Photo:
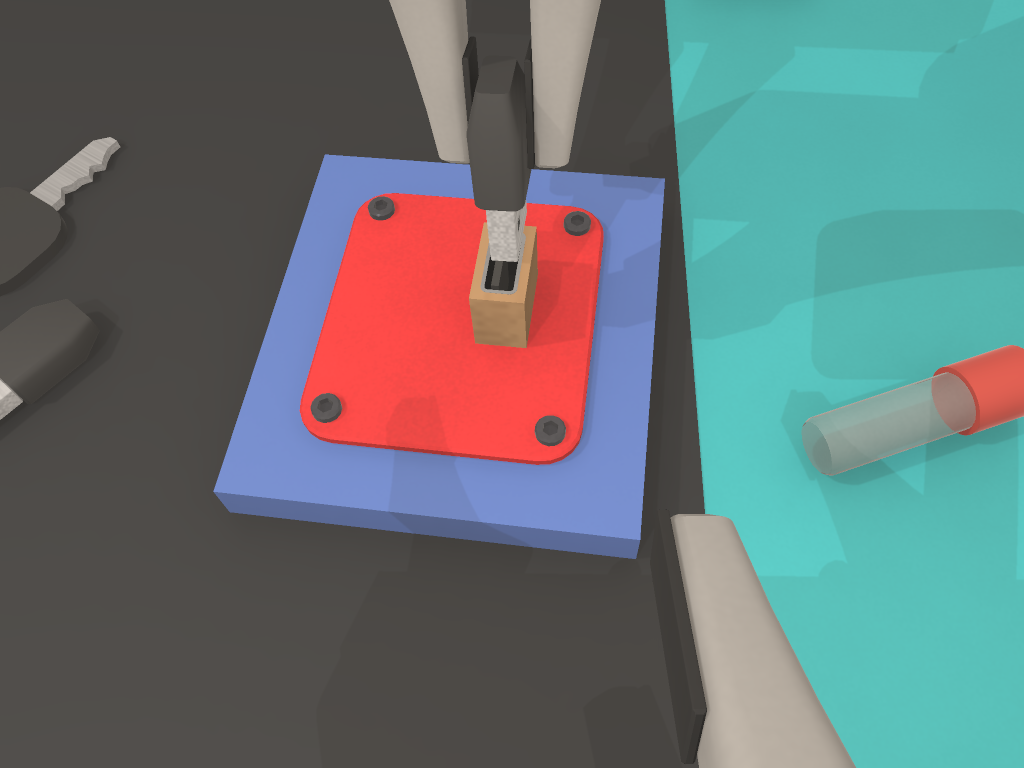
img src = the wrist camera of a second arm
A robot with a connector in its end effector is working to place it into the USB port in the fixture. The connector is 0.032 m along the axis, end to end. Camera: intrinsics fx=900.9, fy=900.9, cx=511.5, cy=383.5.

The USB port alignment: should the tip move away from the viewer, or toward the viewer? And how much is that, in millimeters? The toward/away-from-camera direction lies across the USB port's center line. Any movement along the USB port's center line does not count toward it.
0.8 mm away
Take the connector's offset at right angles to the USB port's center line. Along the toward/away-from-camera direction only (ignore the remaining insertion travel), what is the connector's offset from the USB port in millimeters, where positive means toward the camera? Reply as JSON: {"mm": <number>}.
{"mm": 0.8}
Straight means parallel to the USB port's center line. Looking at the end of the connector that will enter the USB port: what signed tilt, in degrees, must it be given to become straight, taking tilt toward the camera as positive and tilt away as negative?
-5°
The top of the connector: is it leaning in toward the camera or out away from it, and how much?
Out away from the camera, 5 degrees
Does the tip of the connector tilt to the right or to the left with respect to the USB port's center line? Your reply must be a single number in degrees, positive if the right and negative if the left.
1
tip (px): (509, 236)
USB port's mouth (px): (503, 261)
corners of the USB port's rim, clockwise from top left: (494, 233), (522, 235), (513, 291), (483, 289)
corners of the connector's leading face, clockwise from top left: (501, 210), (527, 211), (517, 263), (490, 261)
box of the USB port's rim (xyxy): [483, 233, 522, 291]
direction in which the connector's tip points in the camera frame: [0.06, 0.58, 0.81]
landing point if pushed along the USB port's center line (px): (511, 264)
